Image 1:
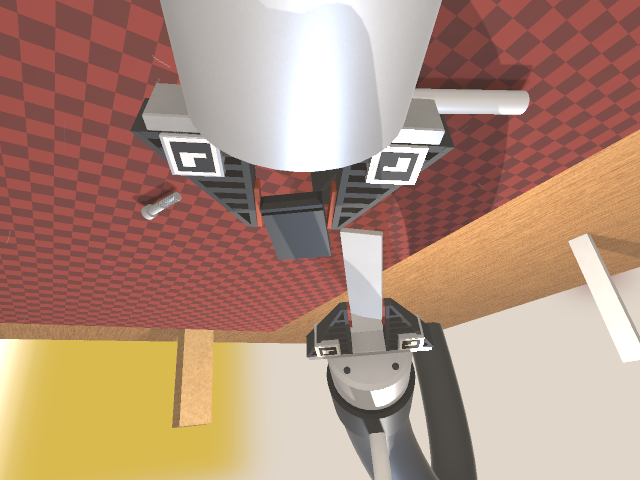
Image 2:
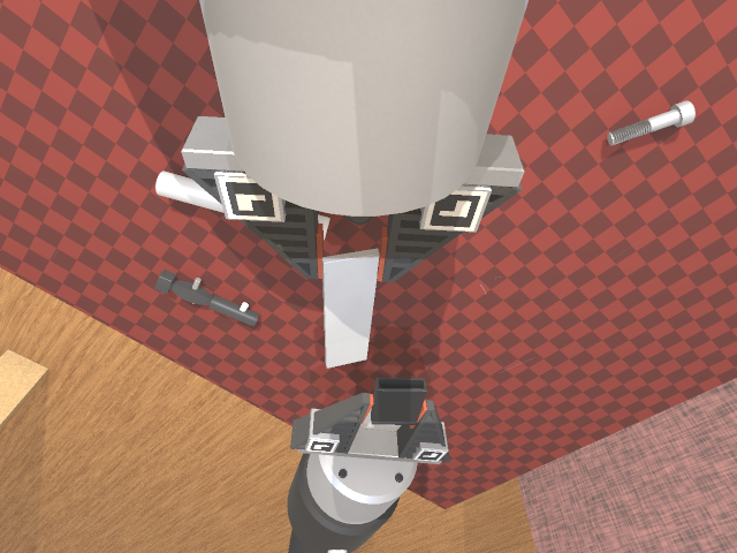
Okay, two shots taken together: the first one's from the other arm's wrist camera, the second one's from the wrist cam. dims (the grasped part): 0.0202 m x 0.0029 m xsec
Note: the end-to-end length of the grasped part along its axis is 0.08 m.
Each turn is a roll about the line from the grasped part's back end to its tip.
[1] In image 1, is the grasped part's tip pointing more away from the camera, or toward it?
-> Toward
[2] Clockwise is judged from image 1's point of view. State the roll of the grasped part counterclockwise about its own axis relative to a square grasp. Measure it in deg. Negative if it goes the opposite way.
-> -16
